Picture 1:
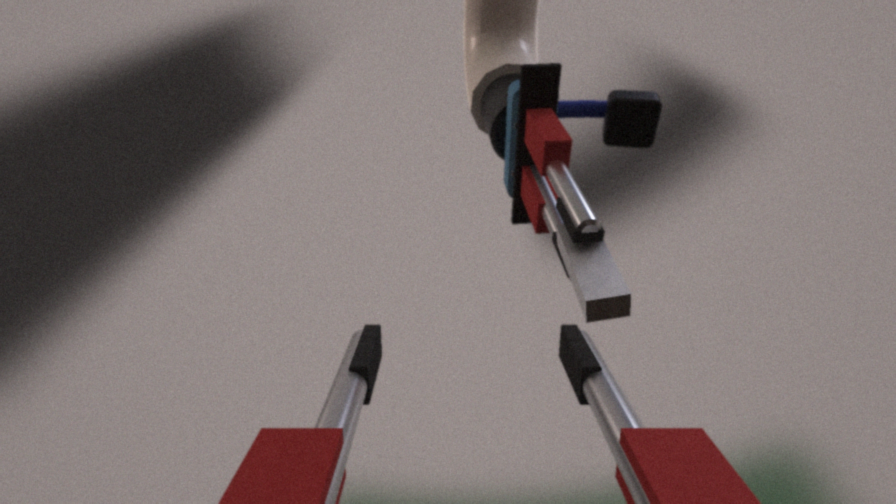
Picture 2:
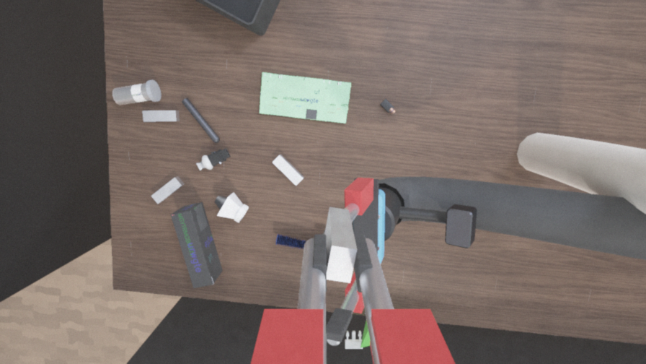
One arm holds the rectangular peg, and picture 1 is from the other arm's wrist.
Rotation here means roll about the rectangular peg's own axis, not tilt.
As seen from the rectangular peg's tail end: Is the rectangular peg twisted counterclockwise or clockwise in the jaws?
clockwise
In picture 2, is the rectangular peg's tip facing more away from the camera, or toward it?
away
